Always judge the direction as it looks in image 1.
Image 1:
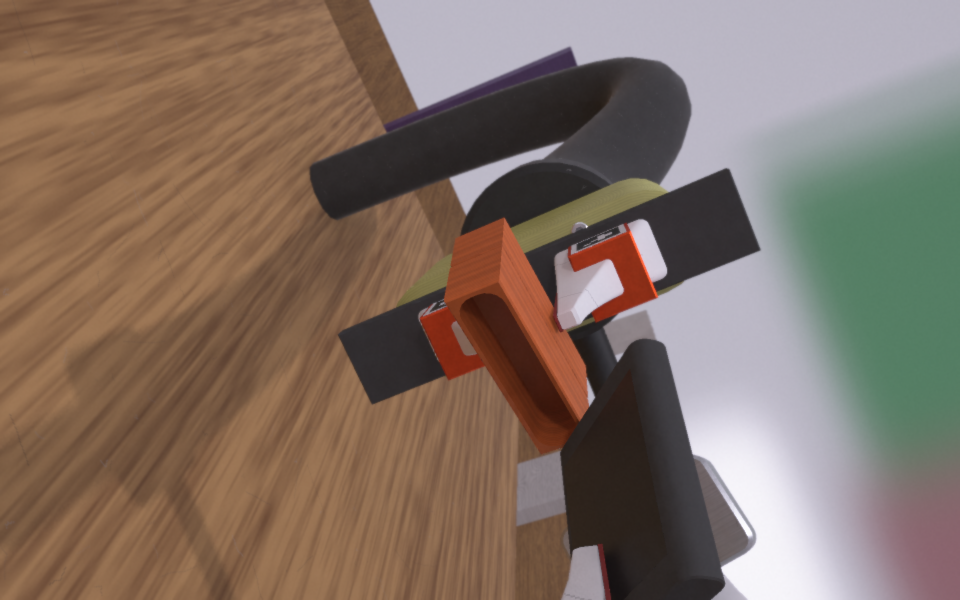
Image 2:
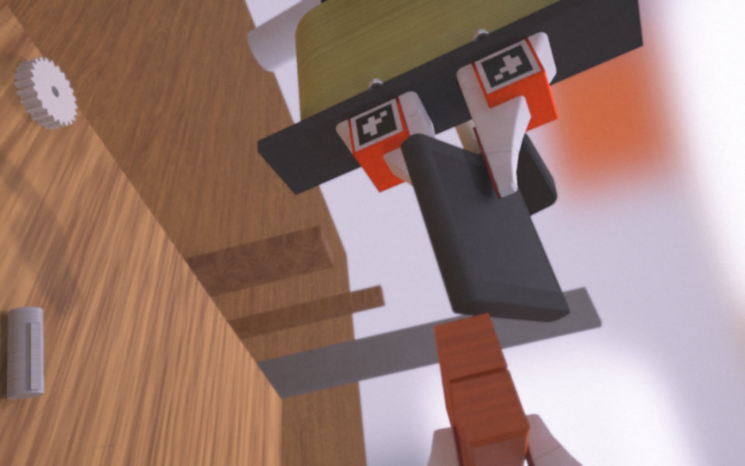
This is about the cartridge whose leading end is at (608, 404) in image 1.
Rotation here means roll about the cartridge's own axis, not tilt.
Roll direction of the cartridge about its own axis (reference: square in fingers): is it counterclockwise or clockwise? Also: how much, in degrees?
clockwise, 28°

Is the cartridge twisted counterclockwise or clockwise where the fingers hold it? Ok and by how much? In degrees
clockwise, 28°
